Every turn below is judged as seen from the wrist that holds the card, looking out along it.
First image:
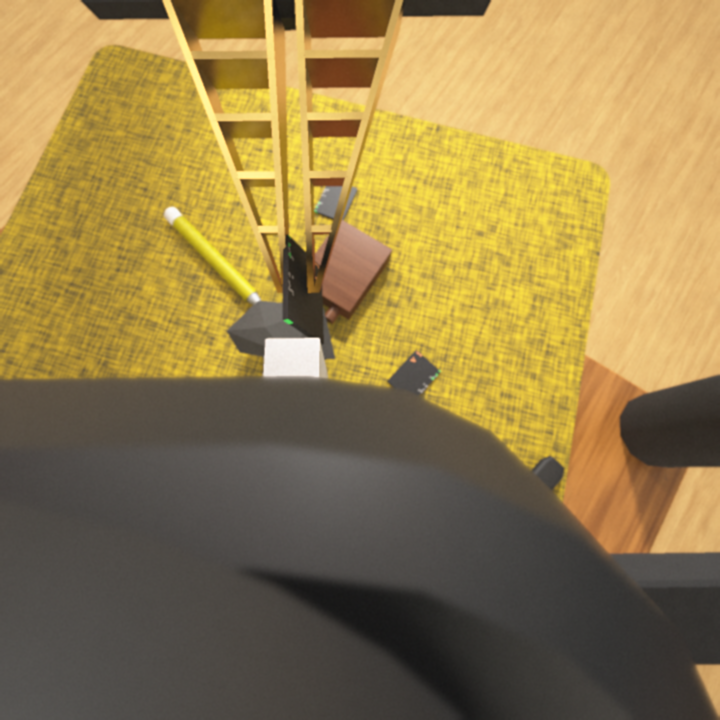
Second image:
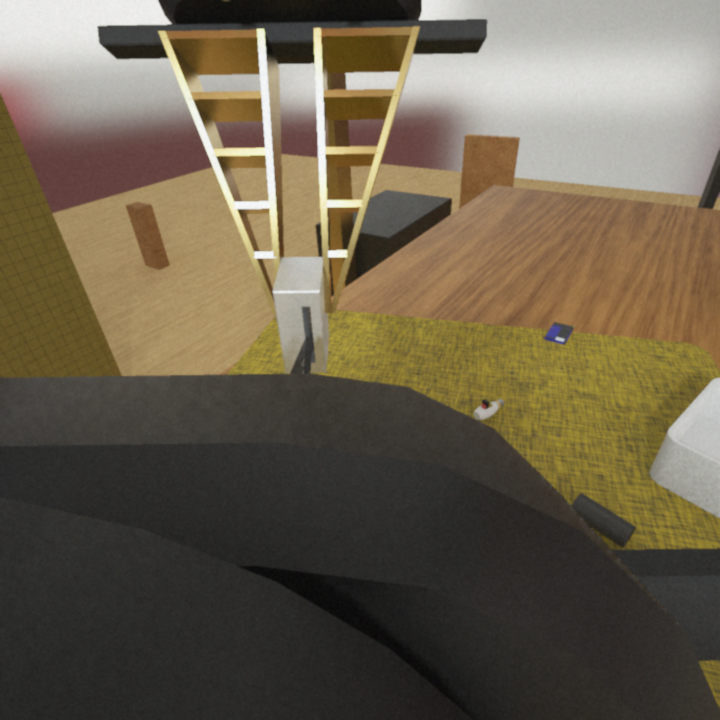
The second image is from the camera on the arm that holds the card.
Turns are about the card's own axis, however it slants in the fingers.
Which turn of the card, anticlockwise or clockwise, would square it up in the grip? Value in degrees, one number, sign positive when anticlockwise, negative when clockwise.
24

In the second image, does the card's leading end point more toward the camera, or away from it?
away
